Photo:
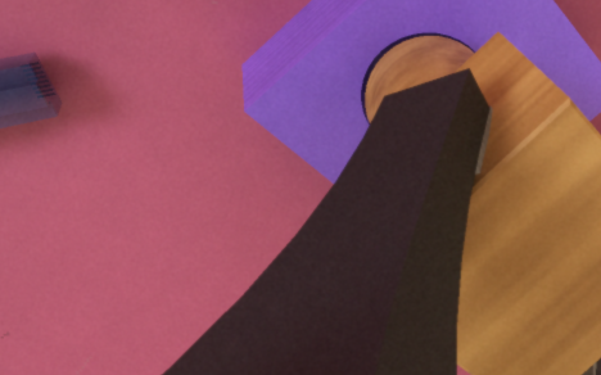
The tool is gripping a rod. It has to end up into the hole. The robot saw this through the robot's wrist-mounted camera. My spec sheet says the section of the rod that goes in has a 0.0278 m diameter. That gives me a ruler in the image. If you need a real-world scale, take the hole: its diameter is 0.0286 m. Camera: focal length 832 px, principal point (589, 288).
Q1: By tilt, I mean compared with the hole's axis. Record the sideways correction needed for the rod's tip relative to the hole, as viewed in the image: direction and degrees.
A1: Right, 4°
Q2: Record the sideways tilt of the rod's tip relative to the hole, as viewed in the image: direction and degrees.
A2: Left, 4°
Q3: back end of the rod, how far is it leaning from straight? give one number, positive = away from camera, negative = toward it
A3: -4°
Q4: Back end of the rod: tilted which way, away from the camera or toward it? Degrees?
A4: Toward the camera, 4°
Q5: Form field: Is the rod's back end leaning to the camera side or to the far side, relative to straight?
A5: The back end leans 4° to the camera side.
